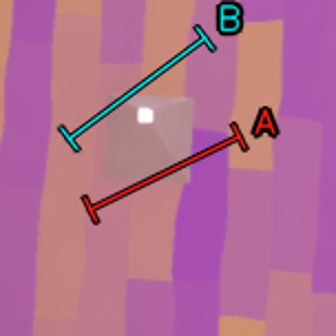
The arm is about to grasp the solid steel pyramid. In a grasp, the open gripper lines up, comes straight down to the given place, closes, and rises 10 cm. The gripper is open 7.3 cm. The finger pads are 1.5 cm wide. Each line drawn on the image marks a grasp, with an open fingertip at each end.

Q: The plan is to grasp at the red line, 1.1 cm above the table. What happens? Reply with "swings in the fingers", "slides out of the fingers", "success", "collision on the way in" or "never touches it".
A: slides out of the fingers
